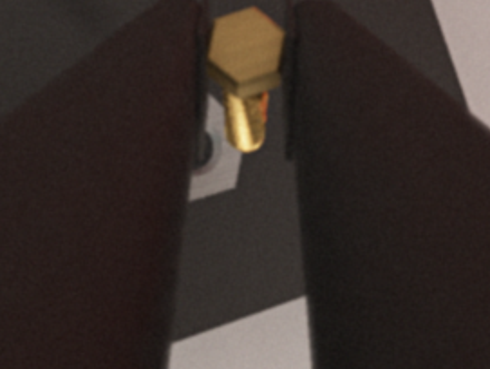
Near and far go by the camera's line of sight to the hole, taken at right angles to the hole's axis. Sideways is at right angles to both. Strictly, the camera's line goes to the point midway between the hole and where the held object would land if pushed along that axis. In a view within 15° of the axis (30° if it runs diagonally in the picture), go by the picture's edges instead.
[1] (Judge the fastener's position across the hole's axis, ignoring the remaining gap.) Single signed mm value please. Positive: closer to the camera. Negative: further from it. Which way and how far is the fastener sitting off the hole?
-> -3.0
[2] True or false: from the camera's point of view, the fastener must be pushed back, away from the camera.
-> False
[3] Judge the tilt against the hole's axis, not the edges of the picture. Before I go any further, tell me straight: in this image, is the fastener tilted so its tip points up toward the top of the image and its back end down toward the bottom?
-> No
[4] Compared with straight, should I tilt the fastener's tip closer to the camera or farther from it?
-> Closer to the camera.
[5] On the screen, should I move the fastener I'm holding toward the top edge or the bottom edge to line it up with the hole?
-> top
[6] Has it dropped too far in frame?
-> Yes
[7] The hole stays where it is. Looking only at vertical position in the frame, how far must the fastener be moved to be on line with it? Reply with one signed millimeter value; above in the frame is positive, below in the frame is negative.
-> +1.9 mm
